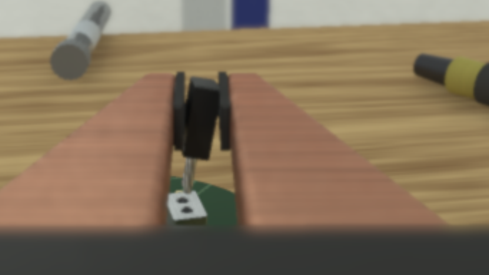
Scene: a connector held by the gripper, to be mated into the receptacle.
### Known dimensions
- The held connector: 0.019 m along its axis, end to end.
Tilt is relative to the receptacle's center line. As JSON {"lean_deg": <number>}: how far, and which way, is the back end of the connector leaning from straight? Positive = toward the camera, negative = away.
{"lean_deg": -8}
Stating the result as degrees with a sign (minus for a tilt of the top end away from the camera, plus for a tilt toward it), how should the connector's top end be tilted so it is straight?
+8°
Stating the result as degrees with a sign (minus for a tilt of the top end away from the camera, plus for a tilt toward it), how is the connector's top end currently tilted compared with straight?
-8°
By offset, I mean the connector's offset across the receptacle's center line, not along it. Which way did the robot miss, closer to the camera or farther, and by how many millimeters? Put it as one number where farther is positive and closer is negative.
-1.6 mm
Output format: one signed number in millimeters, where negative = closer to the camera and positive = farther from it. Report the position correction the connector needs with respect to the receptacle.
1.6
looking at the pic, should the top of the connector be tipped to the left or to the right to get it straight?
left
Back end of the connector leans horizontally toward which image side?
Right
